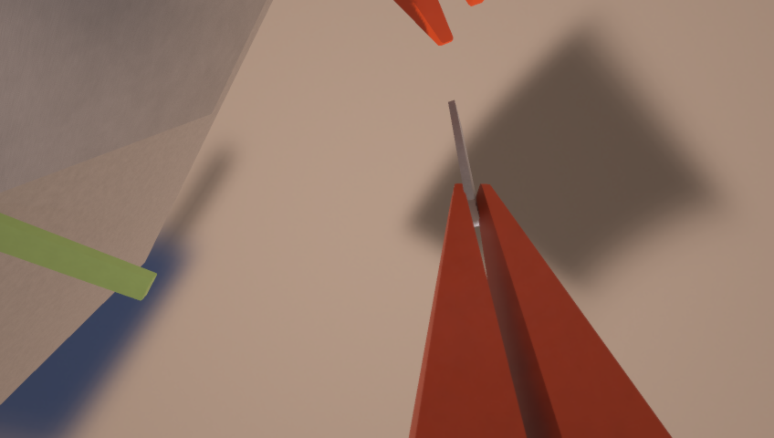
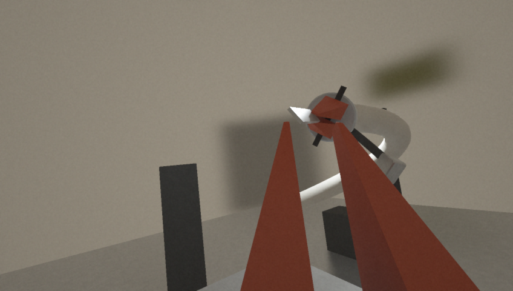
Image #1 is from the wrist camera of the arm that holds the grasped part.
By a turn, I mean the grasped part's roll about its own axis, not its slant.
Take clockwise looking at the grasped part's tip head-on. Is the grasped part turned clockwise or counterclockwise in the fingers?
clockwise

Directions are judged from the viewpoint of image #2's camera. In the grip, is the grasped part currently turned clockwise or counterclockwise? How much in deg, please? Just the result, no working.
clockwise, 22°

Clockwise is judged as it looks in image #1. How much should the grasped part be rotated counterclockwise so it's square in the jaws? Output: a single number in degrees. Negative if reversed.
-22

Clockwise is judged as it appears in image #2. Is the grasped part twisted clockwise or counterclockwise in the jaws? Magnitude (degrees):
clockwise, 22°
